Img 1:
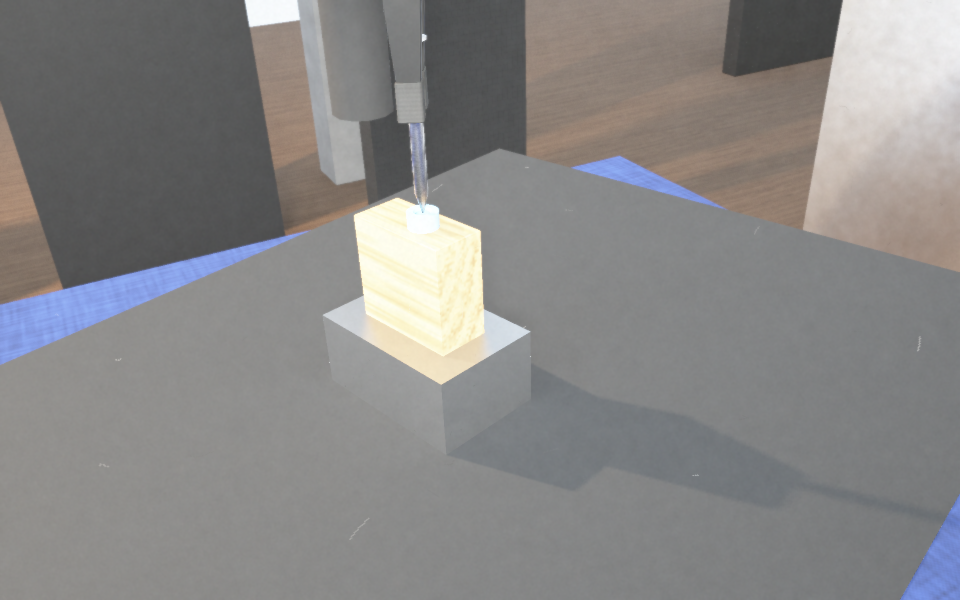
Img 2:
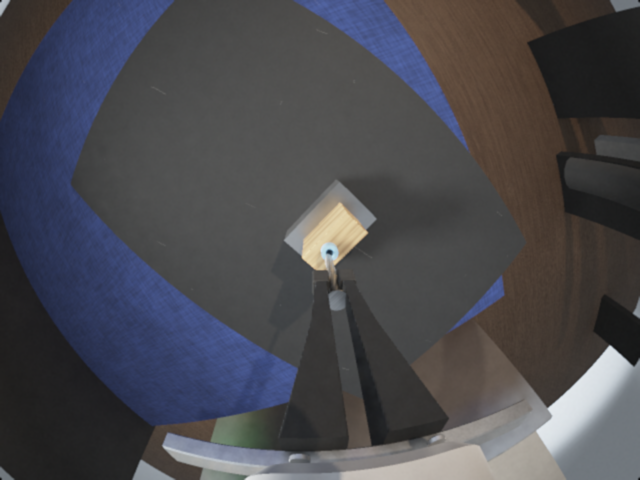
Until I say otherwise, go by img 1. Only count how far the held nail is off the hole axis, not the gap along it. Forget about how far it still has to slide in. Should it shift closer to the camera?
No
